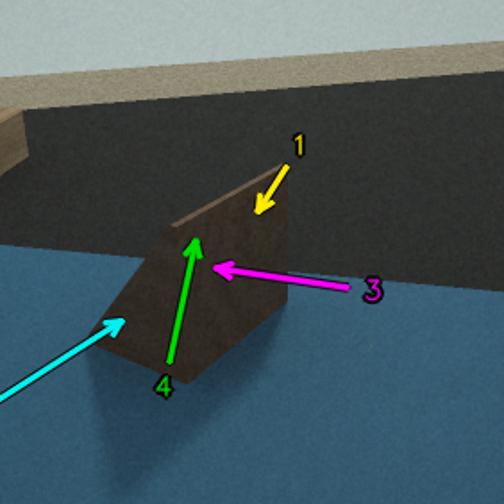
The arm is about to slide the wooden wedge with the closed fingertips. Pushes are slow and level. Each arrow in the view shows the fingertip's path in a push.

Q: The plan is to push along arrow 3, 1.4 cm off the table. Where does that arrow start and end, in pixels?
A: From [347, 287] to [216, 268]

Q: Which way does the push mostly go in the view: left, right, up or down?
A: left

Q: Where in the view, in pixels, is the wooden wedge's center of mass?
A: [204, 279]

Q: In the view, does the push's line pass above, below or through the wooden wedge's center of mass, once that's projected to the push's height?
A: Above it

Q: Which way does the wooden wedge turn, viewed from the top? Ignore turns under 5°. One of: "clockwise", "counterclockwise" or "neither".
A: counterclockwise
